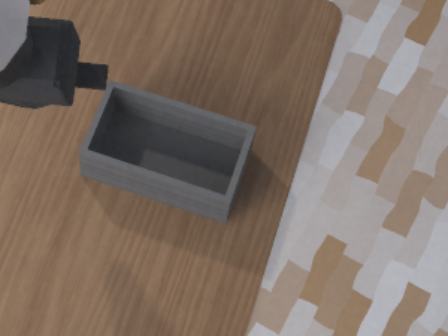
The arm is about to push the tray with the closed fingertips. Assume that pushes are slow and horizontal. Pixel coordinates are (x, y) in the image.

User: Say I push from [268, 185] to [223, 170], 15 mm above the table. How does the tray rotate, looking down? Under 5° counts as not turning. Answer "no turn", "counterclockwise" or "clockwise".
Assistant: no turn
